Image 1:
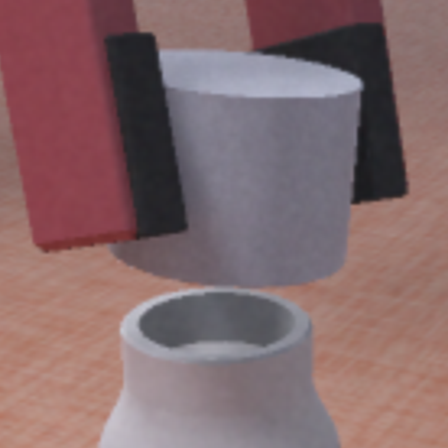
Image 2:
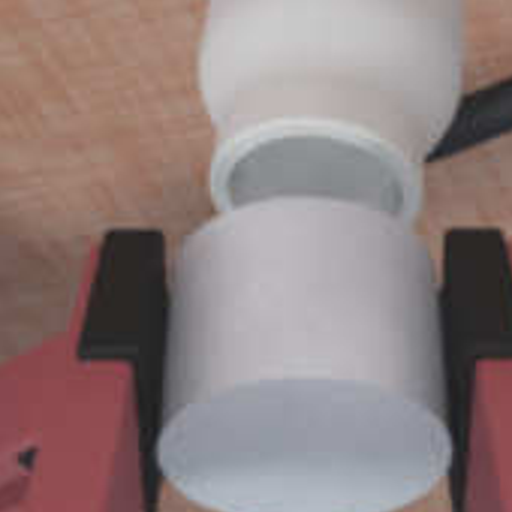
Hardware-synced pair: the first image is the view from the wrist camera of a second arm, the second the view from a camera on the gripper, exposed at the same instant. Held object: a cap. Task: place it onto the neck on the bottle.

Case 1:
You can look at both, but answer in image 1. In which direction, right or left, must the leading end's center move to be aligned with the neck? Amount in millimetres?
left, 1.8 mm

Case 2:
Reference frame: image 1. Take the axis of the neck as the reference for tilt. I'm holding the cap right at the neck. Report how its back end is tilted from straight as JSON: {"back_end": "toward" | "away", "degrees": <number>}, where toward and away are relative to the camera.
{"back_end": "away", "degrees": 4}

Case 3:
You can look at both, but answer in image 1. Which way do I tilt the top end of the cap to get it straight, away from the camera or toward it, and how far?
Toward the camera, 4 degrees

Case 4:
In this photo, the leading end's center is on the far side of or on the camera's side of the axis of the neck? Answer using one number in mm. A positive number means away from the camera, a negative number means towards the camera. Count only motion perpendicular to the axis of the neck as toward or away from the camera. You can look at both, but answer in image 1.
-2.6

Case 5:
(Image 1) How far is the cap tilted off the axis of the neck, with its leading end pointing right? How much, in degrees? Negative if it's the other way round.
-4

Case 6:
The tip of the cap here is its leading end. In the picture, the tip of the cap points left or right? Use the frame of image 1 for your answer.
left
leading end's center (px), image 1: (227, 251)
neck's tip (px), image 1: (217, 321)
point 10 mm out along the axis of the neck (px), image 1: (215, 260)
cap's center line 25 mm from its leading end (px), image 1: (237, 81)
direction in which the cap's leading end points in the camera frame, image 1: [-0.10, 0.92, 0.39]
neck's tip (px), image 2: (315, 195)
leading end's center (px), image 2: (304, 281)
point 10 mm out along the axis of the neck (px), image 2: (308, 253)
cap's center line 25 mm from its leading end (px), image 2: (304, 447)
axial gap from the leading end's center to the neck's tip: 12.3 mm
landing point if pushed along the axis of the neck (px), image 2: (313, 210)
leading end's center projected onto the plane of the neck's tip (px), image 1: (229, 328)
